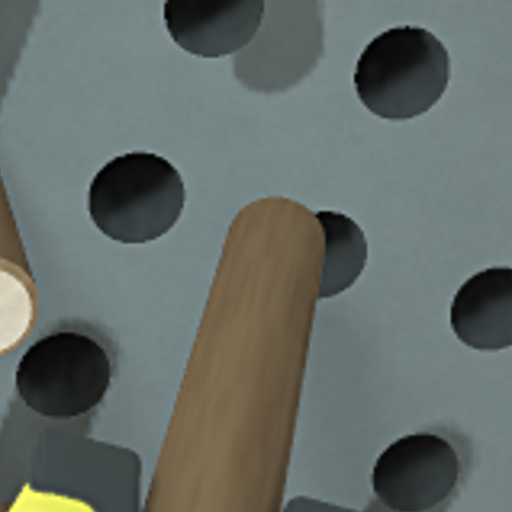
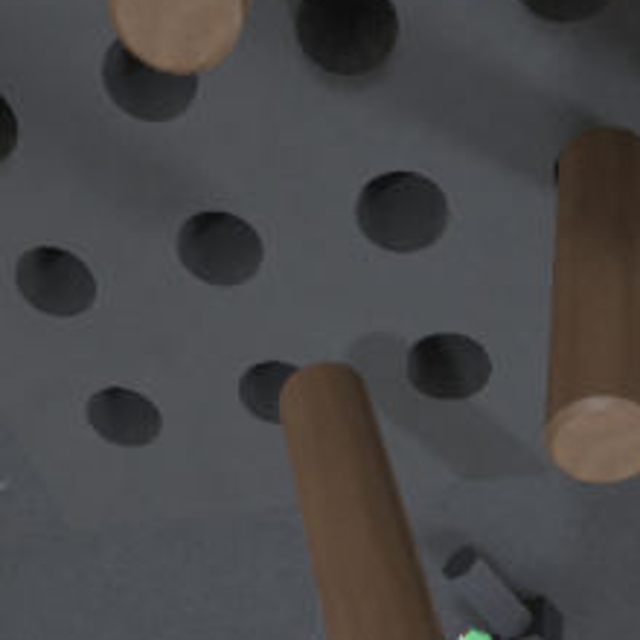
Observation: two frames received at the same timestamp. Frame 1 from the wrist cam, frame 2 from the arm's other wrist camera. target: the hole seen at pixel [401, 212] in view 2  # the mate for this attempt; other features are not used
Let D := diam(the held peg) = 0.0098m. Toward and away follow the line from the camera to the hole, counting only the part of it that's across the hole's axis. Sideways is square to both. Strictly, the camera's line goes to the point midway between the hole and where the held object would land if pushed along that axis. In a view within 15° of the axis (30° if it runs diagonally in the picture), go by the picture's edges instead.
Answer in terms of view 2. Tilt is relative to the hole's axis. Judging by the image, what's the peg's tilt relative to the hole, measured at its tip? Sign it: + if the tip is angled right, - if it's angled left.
-15°
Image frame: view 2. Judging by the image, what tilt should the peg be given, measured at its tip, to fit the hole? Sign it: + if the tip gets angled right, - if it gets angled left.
15°
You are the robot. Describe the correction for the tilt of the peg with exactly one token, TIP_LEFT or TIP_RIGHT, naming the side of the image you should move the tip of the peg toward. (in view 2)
TIP_RIGHT
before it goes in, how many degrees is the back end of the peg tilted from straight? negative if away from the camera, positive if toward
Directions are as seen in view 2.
+10°
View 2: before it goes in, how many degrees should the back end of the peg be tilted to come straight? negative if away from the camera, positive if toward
-10°
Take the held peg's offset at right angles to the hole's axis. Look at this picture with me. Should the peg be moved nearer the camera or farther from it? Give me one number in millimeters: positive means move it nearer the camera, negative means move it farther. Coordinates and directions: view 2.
+9.9 mm
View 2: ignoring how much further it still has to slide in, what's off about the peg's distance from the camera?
it's too far
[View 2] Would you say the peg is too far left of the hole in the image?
Yes
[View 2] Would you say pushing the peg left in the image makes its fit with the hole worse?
Yes
